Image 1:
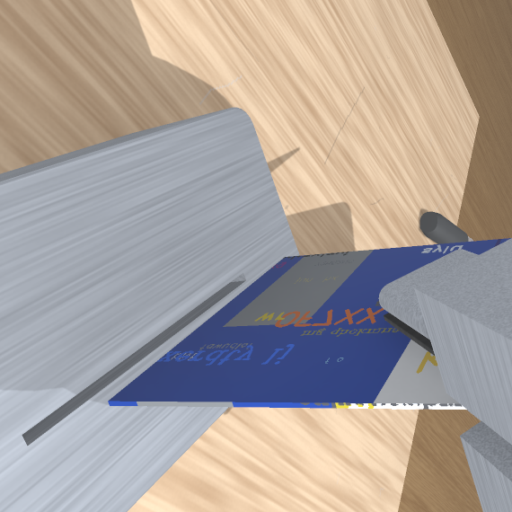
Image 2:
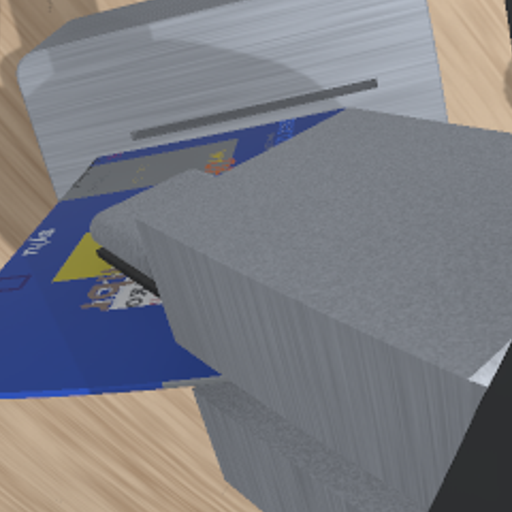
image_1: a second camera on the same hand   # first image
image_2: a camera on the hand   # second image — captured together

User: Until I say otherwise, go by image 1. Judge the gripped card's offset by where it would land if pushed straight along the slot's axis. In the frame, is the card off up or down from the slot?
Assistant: up

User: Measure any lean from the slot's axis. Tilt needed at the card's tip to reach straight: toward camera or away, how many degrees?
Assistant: Away, 4°

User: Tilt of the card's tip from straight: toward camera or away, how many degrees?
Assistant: Toward, 4°

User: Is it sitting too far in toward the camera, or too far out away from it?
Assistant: Too far out away from it

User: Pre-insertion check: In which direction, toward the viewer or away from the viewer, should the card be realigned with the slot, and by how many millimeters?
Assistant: Toward the viewer, 5.8 mm

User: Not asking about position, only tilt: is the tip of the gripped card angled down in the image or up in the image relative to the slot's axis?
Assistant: up

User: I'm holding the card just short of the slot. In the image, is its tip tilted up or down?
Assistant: Up
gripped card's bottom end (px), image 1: (214, 316)
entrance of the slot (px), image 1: (158, 341)
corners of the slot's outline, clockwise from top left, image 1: (23, 433), (242, 273), (245, 280), (29, 444)
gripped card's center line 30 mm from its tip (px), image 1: (341, 310)
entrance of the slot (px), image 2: (252, 110)
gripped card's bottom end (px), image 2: (218, 135)
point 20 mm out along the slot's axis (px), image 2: (248, 144)
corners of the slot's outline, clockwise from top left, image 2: (131, 132), (375, 78), (377, 87), (133, 140)
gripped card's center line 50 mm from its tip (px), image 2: (171, 241)
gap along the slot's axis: 9.0 mm
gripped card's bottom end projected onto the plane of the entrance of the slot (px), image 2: (221, 120)
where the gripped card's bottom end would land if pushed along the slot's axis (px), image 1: (182, 319)

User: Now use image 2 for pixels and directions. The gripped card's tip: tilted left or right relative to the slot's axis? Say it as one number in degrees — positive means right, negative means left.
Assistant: 4

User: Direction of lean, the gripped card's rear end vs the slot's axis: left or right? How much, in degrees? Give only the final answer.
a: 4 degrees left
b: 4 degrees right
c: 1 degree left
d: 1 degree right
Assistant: a
